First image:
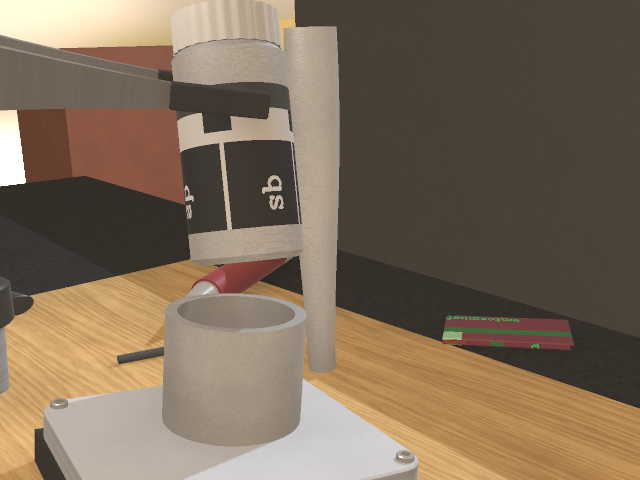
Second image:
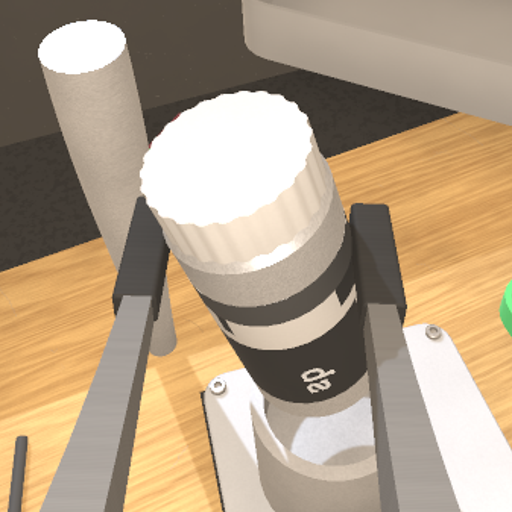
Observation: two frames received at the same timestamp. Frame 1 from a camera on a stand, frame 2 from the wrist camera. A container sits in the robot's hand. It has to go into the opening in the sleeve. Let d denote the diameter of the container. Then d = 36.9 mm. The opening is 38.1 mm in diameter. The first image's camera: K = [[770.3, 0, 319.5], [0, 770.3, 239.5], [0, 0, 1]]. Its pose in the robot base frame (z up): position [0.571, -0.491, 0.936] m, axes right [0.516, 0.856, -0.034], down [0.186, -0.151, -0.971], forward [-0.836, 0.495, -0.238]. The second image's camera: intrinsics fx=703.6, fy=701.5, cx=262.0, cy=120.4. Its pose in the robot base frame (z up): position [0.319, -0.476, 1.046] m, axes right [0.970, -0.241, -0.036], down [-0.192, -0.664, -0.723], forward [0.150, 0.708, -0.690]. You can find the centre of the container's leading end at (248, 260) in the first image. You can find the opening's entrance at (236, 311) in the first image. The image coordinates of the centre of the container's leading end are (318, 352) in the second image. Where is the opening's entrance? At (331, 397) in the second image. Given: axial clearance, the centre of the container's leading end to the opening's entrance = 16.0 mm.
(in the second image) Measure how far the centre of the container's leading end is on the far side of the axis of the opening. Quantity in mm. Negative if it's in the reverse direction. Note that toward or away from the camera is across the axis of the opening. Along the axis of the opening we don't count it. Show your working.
The second image: leading end at (318, 352), opening at (331, 397)
The first image: leading end at (248, 260), opening at (236, 311)
Let g be the gap along the axis, d the offset away from the second image's camera, and s the offset to the right in the second image
s ≈ -3.4 mm
In the second image it looks 11.3 mm out along the axis: 0.52 g + 0.86 d + 0.01 s = 11.3
In the first image it looks 16.5 mm out along the axis: 0.96 g + 0.04 d - 0.27 s = 16.5
Solving: g = 16.1 mm, d = 3.5 mm
=> 3.5
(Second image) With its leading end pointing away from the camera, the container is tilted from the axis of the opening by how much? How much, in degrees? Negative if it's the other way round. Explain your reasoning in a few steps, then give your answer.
Leading end at (318, 352)
50 mm back along its center line: (266, 243)
If it were straight, that would be at (314, 220)
The difference has a component of 18.1 px toward the camera
At about 3.28 px/mm, that's 18.1 / 3.28 = 5.5 mm
Its back end leans asin(5.5 / 50) = 6° that way, so its leading end points away from the camera
=> 6
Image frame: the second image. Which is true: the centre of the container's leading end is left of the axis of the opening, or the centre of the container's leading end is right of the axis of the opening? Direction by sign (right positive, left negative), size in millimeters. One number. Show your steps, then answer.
Leading end at (318, 352), opening at (331, 397)
Gap along the axis ≈ 16.0 mm
Pushed straight in, it lands at (319, 385)
Its miss has a component of 12.3 px left
Scale that way ≈ 3.59 px/mm
Offset = 12.3 / 3.59 = 3.4 mm
=> -3.4
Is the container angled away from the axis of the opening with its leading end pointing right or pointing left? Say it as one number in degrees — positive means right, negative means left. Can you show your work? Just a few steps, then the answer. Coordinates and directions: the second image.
Leading end at (318, 352)
50 mm back along its center line: (266, 243)
If it were straight, that would be at (314, 220)
The difference has a component of 47.6 px left
At about 4.48 px/mm, that's 47.6 / 4.48 = 10.6 mm
Its back end leans asin(10.6 / 50) = 12° that way, so its leading end points right
=> 12
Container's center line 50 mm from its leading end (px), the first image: (233, 108)
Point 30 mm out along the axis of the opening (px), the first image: (240, 219)
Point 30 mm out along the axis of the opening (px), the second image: (331, 331)
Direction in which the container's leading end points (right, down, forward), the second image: [0.28, 0.70, 0.66]
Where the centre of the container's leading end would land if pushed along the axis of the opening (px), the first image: (246, 308)
